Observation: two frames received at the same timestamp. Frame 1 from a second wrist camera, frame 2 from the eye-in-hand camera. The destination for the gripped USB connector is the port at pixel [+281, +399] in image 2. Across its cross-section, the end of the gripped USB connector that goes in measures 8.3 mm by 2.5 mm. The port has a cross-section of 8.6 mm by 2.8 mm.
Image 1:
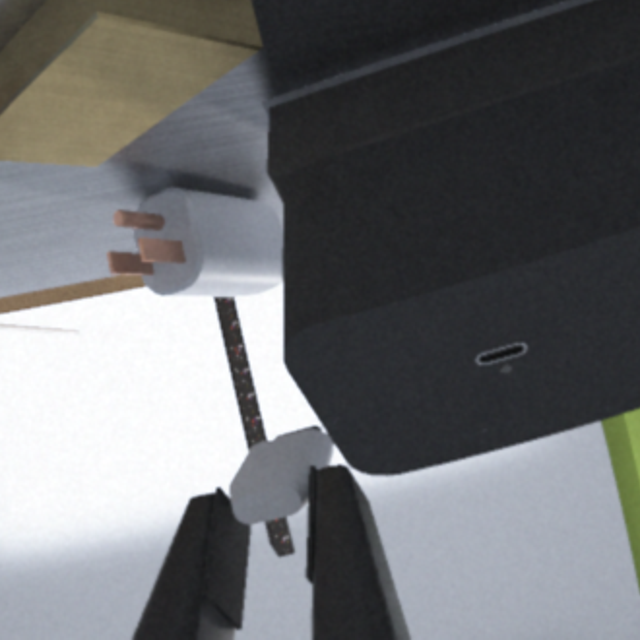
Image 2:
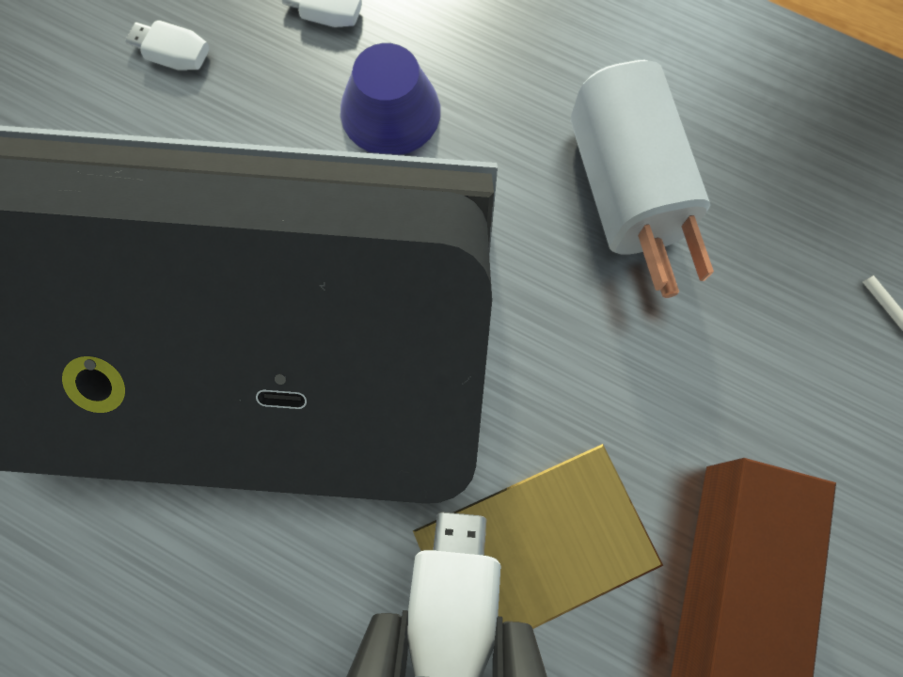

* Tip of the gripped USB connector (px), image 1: (298, 435)
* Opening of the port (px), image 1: (501, 353)
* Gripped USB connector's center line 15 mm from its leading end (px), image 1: (280, 475)
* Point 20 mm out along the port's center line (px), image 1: (523, 448)
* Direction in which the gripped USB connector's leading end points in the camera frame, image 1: [0.19, -0.07, 0.98]
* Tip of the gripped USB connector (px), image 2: (461, 515)
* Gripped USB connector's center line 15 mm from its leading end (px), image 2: (453, 610)
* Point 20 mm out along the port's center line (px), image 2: (247, 459)
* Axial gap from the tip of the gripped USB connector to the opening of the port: 0.0147 m
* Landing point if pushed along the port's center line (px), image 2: (463, 466)
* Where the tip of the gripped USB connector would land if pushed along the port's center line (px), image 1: (297, 365)
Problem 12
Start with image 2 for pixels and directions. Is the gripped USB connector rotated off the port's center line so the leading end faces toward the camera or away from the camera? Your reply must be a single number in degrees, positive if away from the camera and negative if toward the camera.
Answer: -34.0
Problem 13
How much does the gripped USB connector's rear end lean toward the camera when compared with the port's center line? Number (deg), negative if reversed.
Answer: -34.0
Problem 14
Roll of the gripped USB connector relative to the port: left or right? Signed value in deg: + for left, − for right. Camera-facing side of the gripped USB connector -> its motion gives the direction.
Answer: +1.5
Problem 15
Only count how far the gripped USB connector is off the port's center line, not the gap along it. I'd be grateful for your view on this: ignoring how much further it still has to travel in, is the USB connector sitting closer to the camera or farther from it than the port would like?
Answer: farther
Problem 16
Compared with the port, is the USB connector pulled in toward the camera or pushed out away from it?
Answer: Pushed out
